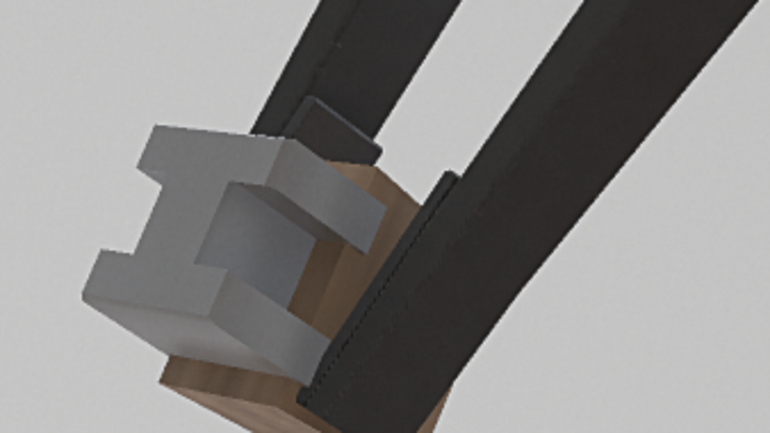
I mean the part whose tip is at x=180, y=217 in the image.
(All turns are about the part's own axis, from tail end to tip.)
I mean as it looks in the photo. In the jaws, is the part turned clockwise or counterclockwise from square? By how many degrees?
16° counterclockwise
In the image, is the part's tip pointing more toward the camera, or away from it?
Toward
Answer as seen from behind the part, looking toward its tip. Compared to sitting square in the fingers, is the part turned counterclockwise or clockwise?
Clockwise
